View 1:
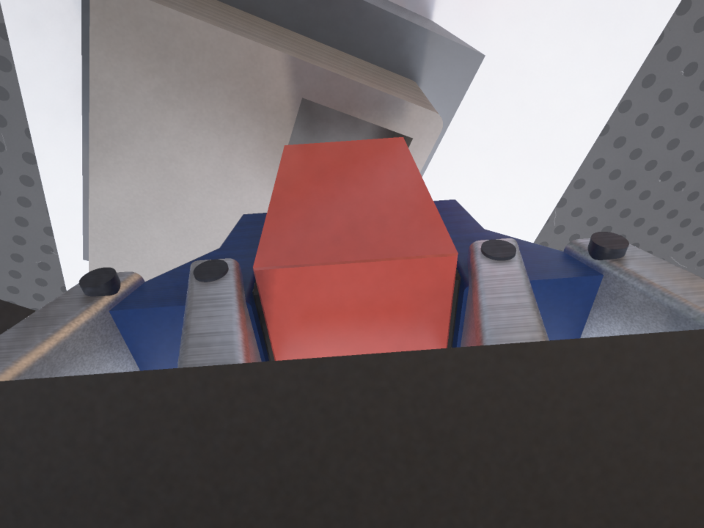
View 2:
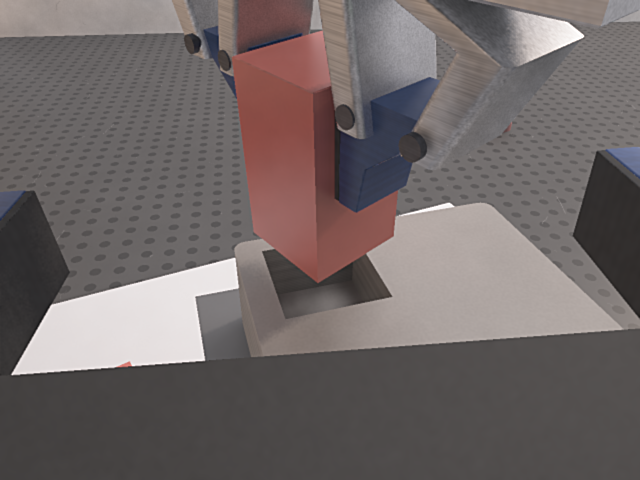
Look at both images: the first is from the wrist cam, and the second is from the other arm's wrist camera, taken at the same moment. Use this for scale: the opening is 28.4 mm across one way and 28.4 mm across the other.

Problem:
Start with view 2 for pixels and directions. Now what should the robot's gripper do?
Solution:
Swing the held workpiece's back end 3 degrees further from the camera, pivoting on its tip. Turn it 24 degrees clockwise, as seen from its back end. Shift the held workpiece 1.4 mm nearer to the camera. Then guide it straight in.
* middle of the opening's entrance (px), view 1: [339, 171]
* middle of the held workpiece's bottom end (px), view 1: [347, 195]
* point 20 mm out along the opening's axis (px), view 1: [343, 211]
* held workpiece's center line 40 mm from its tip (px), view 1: [357, 306]
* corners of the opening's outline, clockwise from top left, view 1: [302, 97], [413, 138], [369, 230], [271, 201]
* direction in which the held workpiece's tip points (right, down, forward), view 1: [-0.05, -0.57, 0.82]
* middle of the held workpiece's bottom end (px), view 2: [323, 235]
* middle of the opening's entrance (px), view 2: [323, 272]
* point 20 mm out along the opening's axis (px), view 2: [324, 211]
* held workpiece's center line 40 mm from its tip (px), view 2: [320, 86]
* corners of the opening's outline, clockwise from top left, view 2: [261, 251], [354, 235], [392, 296], [285, 319]
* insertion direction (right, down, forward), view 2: [-0.01, 0.81, 0.59]
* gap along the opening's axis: 11.6 mm
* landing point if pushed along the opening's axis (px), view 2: [322, 269]
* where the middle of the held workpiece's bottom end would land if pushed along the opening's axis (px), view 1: [344, 173]
